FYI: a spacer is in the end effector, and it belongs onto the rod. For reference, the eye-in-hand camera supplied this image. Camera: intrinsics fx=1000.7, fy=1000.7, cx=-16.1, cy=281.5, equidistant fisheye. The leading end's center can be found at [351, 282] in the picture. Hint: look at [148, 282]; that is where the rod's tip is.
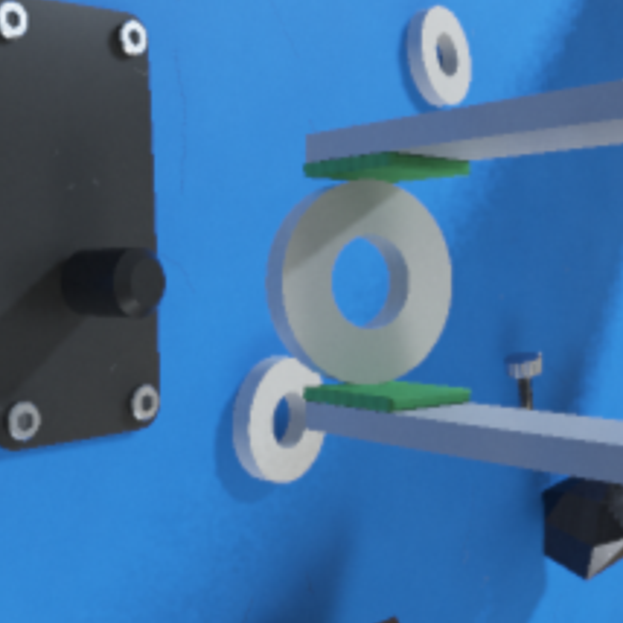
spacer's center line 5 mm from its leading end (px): [370, 281]
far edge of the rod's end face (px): [165, 282]
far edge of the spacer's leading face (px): [430, 281]
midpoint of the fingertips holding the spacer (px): [345, 281]
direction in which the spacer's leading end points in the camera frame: [-0.18, 0.00, 0.98]
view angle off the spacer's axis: 32°
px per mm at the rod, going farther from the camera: 4.3
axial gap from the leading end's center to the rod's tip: 42 mm
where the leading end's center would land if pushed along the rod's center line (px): [148, 281]

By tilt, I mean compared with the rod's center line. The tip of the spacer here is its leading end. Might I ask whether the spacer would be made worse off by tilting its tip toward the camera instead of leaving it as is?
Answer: No

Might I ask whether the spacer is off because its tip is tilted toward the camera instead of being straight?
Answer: No

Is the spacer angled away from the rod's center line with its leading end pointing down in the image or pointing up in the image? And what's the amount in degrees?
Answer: 0°
